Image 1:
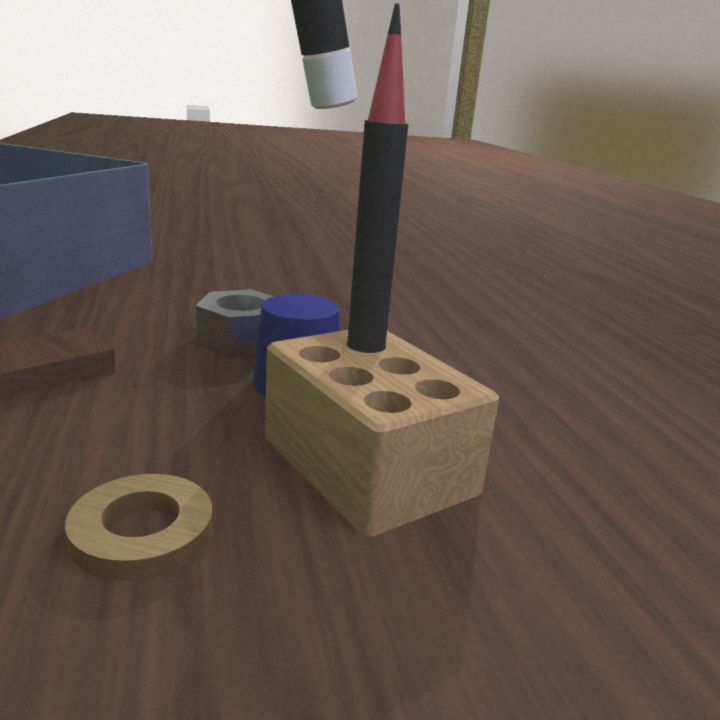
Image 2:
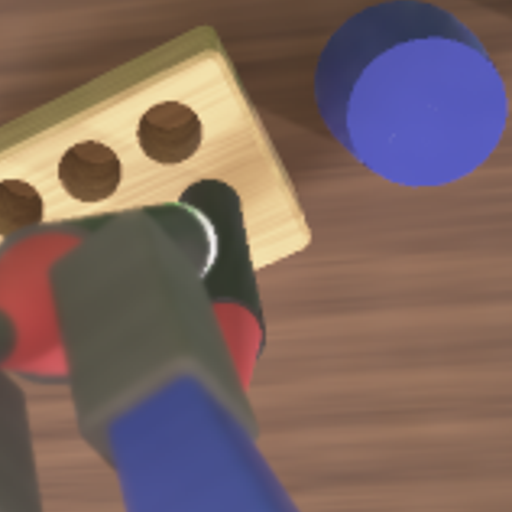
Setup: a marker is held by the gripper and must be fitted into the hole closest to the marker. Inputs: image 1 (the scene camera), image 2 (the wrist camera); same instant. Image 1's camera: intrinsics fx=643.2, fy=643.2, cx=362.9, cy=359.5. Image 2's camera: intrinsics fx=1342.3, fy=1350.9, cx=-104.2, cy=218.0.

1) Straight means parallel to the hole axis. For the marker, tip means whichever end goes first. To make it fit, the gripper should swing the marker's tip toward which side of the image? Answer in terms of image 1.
Left
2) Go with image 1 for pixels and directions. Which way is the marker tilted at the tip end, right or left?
Right
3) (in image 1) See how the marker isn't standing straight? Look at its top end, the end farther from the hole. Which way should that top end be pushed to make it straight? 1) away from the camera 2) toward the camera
1
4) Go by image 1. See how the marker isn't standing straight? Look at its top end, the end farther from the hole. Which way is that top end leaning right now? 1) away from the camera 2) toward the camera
2
